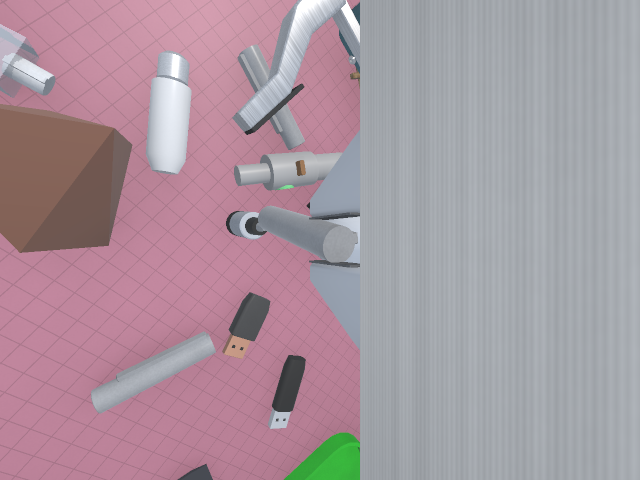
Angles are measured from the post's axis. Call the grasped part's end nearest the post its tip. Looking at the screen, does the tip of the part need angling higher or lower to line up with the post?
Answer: Lower
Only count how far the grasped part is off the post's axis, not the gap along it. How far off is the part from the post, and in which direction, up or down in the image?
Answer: 4.5 mm up
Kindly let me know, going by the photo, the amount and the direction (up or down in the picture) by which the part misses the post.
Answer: Up, 4.5 mm
